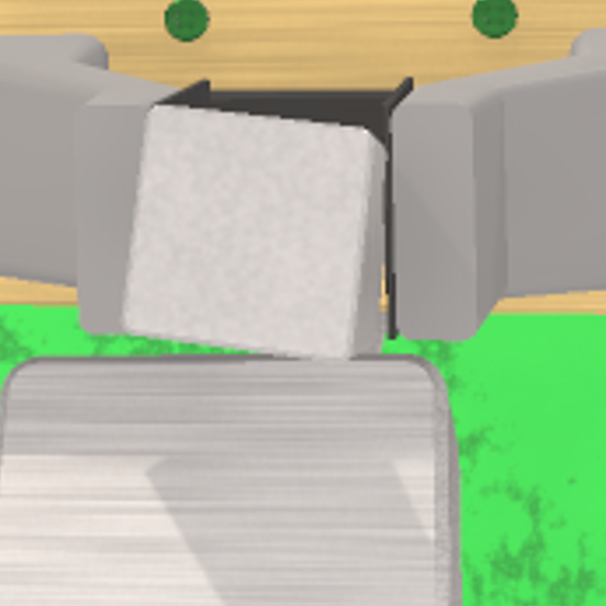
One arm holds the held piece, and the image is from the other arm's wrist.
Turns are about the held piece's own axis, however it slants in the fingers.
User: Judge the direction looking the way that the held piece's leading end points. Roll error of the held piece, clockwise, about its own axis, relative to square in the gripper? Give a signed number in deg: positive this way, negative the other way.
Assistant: -6.6
